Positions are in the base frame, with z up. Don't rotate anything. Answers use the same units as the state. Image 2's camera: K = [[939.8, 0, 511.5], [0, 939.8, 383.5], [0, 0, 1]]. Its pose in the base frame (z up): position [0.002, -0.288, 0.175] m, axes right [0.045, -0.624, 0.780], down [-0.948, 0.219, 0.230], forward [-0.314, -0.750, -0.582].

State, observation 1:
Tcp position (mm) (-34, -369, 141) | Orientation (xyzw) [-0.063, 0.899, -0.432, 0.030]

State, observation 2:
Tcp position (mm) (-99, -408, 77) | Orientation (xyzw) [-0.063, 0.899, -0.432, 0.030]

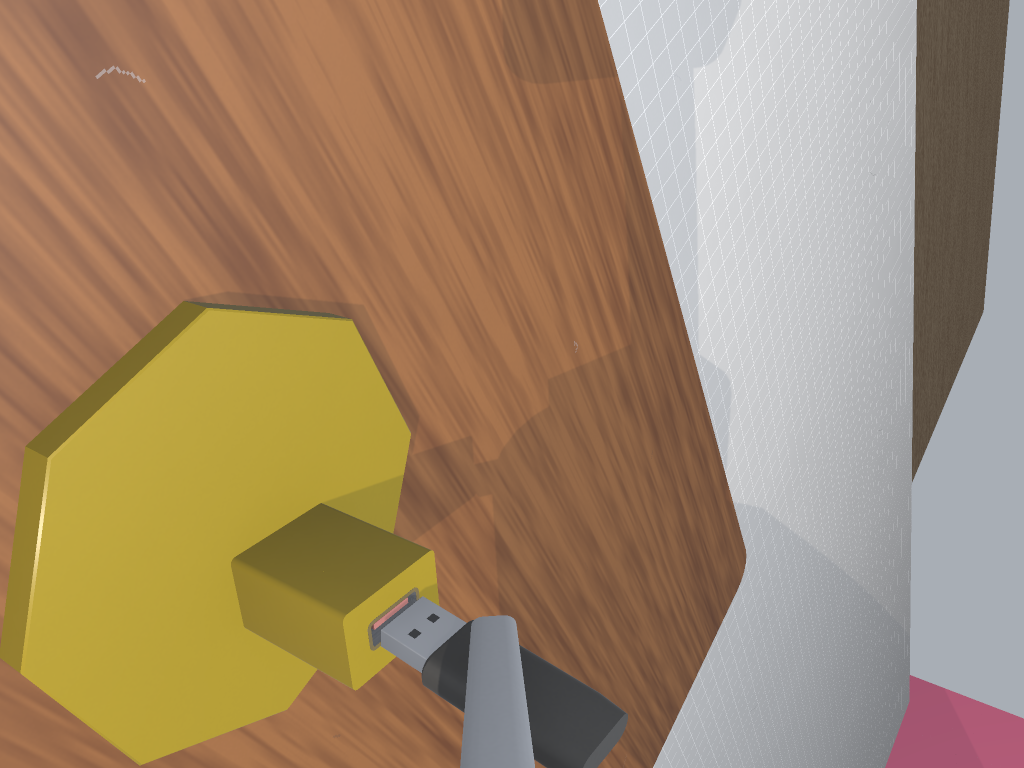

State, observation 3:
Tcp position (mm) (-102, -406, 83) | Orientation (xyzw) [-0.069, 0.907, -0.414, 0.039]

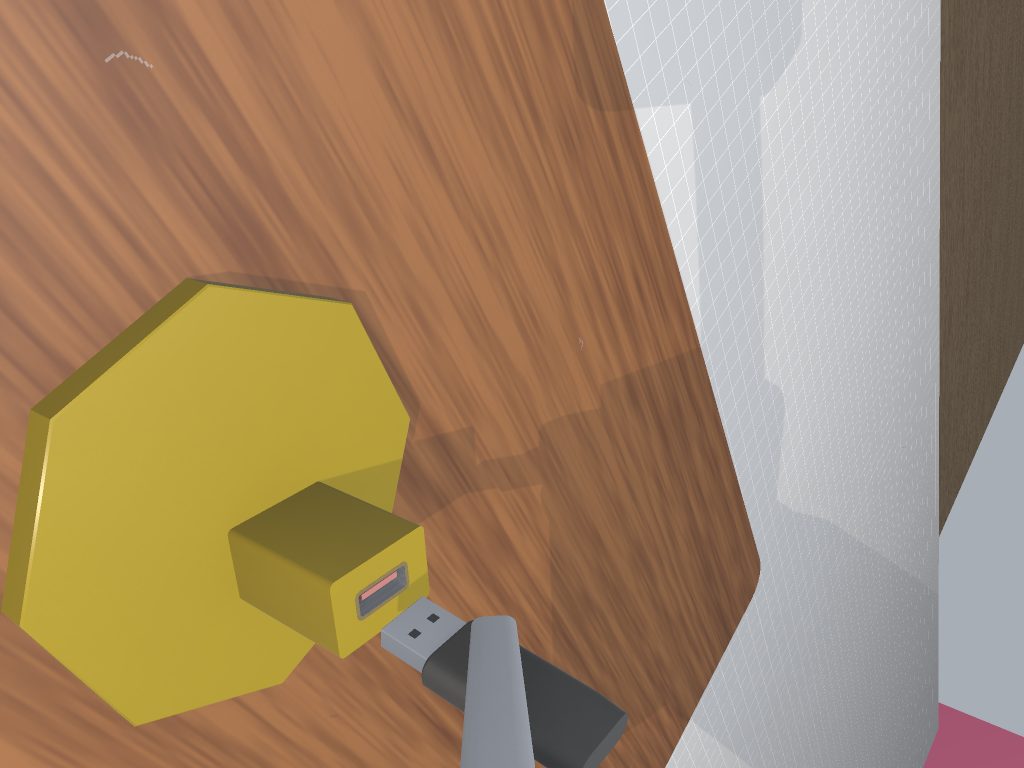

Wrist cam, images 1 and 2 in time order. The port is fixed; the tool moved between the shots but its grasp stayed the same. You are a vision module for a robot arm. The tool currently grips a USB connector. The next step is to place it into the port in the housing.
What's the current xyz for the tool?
(-102, -406, 83)

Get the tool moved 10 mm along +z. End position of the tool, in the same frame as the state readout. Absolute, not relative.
(-102, -406, 93)
